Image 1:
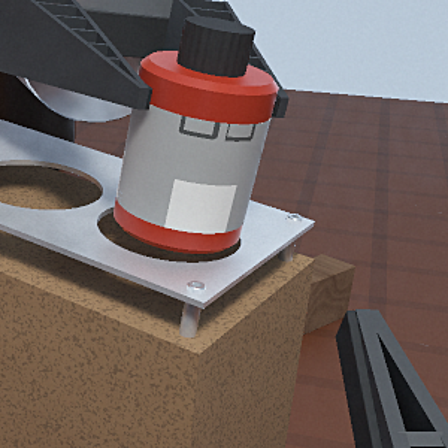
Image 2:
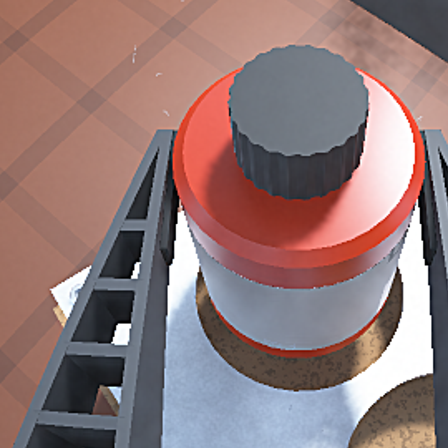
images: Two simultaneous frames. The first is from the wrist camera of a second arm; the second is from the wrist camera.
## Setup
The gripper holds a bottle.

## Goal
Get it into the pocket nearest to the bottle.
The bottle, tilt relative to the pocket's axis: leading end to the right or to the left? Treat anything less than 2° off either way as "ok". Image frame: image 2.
Right
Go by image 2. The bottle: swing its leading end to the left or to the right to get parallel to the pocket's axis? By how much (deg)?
Left, 3°
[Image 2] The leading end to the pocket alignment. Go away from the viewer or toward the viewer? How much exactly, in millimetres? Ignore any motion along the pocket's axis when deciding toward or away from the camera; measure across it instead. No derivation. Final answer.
Toward, 3.1 mm
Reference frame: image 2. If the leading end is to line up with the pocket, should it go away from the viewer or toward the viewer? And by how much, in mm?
Toward, 3.1 mm
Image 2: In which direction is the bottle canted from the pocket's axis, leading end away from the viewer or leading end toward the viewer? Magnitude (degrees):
0°
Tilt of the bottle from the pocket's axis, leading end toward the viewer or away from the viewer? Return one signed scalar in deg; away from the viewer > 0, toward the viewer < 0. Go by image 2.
0
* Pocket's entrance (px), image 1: (168, 230)
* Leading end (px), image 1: (175, 229)
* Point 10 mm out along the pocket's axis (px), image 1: (173, 201)
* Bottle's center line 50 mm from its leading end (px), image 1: (210, 69)
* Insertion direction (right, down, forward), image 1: [-0.11, 0.85, 0.52]
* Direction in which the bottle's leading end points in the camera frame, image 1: [-0.15, 0.85, 0.50]
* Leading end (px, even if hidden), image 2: (298, 272)
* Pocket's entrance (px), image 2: (300, 289)
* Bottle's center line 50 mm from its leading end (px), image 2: (298, 146)
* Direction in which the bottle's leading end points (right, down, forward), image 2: [0.00, 0.54, 0.84]
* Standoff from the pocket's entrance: 1.9 mm
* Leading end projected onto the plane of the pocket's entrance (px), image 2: (298, 276)
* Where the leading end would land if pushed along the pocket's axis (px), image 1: (174, 234)
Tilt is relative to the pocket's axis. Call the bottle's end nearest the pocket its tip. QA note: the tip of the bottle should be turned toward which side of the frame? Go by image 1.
Right
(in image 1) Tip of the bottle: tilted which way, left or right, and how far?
2° to the left
